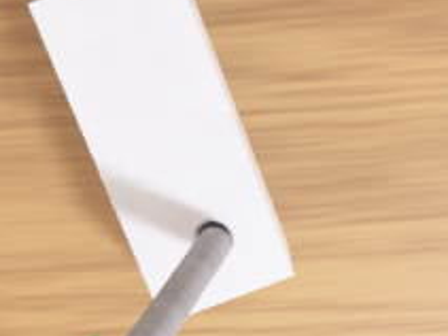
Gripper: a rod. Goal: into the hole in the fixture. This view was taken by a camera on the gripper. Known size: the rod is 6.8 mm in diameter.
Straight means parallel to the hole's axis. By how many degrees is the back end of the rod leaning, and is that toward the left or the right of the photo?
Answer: 16°, toward the left.
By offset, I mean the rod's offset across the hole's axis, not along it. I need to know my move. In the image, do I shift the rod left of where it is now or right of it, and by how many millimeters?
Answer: Left of it, 1 mm
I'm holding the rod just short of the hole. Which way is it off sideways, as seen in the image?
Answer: Right.
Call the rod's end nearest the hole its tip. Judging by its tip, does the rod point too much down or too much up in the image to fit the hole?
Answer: up
